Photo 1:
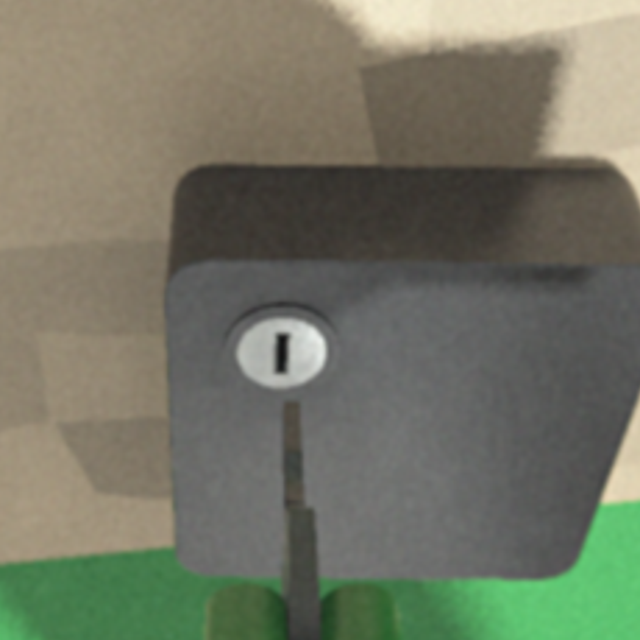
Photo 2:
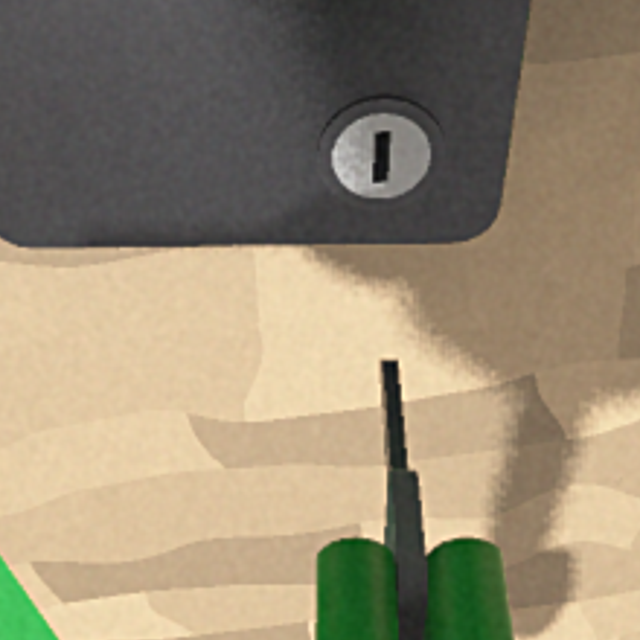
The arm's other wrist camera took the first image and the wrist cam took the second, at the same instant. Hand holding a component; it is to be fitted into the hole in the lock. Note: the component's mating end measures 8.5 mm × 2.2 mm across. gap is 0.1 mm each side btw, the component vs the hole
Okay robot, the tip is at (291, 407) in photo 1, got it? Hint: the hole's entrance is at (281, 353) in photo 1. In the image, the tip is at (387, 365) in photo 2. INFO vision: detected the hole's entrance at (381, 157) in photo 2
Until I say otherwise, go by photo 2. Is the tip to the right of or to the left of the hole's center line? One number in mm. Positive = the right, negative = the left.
-1.7
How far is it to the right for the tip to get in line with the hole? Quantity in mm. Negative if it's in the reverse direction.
1.7
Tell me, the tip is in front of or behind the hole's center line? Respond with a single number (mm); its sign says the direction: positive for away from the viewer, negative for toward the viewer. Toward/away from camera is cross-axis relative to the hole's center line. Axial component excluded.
14.4
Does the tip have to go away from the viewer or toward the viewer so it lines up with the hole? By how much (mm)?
toward, 14.4 mm
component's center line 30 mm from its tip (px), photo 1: (297, 577)
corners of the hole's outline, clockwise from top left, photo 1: (275, 332), (290, 332), (287, 374), (273, 373)
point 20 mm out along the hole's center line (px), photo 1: (284, 437)
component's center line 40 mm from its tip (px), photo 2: (407, 606)
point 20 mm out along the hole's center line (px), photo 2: (389, 242)
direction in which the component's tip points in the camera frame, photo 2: [-0.02, -0.76, 0.65]
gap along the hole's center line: 29.2 mm
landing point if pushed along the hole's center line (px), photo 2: (377, 236)
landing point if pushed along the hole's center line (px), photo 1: (286, 280)
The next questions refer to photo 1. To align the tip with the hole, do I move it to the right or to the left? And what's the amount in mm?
left, 1.2 mm
